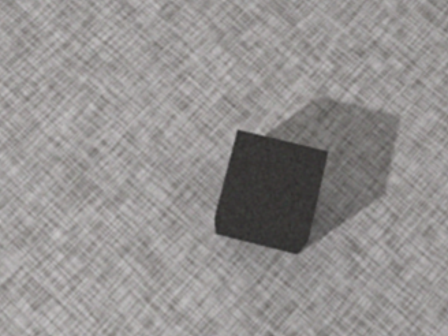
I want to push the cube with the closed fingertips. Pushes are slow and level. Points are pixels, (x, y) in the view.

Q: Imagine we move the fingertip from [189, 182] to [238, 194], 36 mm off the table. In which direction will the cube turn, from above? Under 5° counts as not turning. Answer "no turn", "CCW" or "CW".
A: CCW
